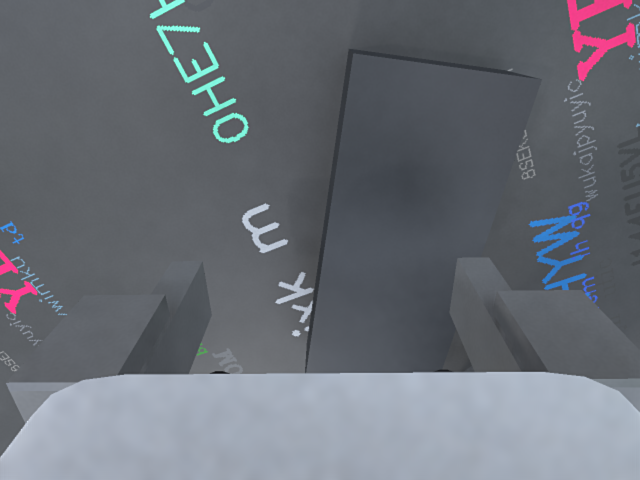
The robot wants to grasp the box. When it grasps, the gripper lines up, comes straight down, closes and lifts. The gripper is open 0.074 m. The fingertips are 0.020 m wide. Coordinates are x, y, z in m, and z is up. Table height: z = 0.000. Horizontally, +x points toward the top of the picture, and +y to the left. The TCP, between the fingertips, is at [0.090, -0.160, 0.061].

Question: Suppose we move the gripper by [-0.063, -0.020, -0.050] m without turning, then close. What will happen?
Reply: It's held firmly, and lifts cleanly.

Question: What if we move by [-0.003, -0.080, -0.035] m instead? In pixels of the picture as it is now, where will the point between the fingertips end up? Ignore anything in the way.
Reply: [542, 242]

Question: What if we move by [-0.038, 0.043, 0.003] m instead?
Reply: [201, 385]
